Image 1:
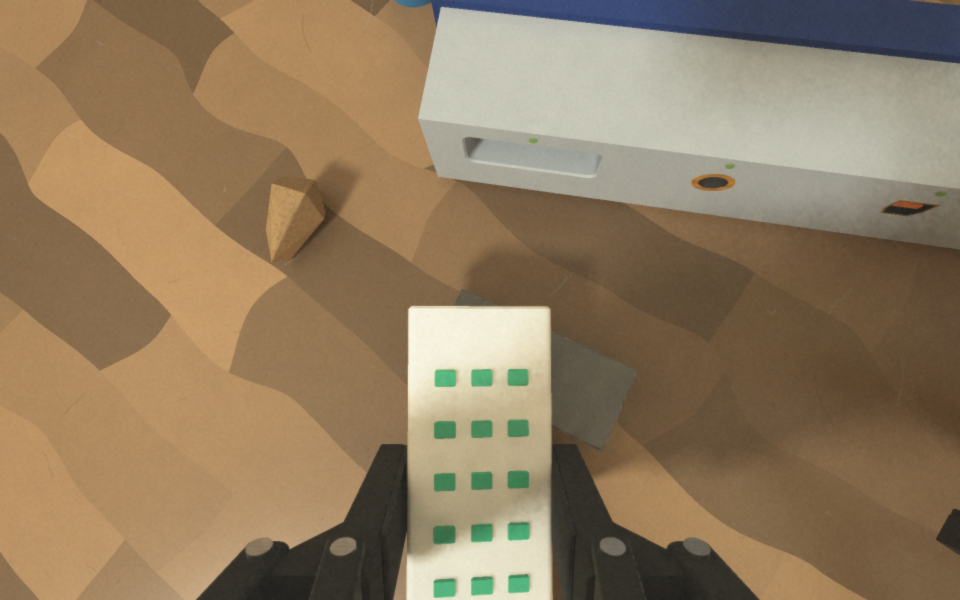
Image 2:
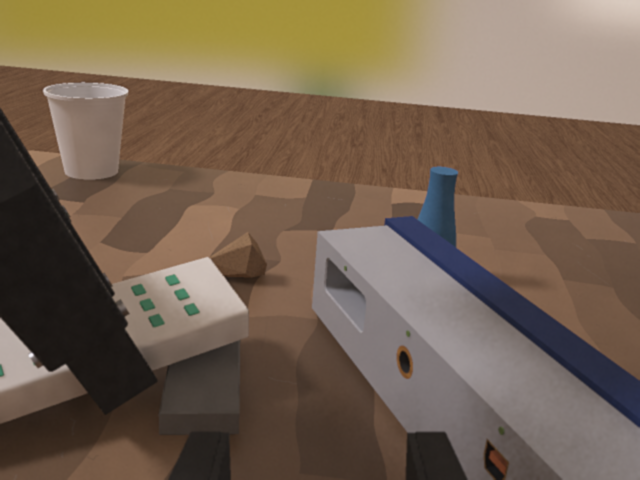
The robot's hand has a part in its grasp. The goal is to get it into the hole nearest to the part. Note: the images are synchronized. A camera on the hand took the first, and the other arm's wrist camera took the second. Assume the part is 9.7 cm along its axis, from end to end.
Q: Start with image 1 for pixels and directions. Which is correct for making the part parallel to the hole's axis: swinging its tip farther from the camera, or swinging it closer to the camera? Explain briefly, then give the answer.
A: If it were straight, the part would be seen about 82° from end-on
It's seen about 88° from end-on
Its back end leans 88 - 82 = 6° farther from the camera, so its tip points closer to the camera
Answer: Farther
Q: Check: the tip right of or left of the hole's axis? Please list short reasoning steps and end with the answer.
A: Tip at (478, 307), hole at (531, 158)
Gap along the axis ≈ 41.8 mm
Pushed straight in, it lands at (505, 153)
Its miss has a component of 26.5 px left
Scale that way ≈ 3.77 px/mm
Offset = 26.5 / 3.77 = 7.0 mm
Answer: Left
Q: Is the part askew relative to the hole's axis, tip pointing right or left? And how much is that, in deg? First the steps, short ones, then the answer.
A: Tip at (478, 307)
50 mm back along its center line: (478, 509)
If it were straight, that would be at (442, 513)
The difference has a component of 34.8 px right
At about 4.14 px/mm, that's 34.8 / 4.14 = 8.4 mm
Its back end leans asin(8.4 / 50) = 10° that way, so its tip points left
Answer: Left, 10°
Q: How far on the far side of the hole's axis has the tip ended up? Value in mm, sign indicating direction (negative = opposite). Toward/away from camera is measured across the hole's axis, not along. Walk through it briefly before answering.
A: Image 1: tip at (478, 307), hole at (531, 158)
Image 2: tip at (228, 295), hole at (343, 293)
Let g be the gap along the axis, d the offset away from image 1's camera, and s the offset to the right in image 1
s ≈ -7.0 mm
In image 1 it looks 37.5 mm out along the axis: 0.9 g + 0.43 d + 0.01 s = 37.5
In image 2 it looks -4.3 mm across the axis (down is positive): 0.84 d + 0.55 s = -4.3
Solving: g = 42.0 mm, d = -0.5 mm
Answer: -0.5
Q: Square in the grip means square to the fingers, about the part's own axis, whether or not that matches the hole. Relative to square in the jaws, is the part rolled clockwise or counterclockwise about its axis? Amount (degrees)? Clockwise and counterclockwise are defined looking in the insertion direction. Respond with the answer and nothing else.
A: Clockwise, 7°
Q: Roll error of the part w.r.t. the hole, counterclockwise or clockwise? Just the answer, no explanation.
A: Clockwise
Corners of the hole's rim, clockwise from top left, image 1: (463, 137), (603, 155), (594, 178), (467, 160)
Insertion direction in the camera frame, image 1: [0.17, -0.97, 0.16]
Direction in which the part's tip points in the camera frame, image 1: [0.00, -1.00, 0.05]
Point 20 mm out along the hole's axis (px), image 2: (292, 299)
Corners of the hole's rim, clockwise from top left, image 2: (326, 256), (366, 298), (362, 333), (324, 288)
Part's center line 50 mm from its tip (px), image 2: (85, 340)
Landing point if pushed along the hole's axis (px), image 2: (336, 282)
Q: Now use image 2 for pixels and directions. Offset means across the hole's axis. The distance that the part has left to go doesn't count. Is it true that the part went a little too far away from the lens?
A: Yes
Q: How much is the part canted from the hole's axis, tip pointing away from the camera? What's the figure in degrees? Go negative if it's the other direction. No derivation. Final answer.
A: +5
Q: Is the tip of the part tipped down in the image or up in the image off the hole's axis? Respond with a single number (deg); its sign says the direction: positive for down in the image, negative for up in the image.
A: -10
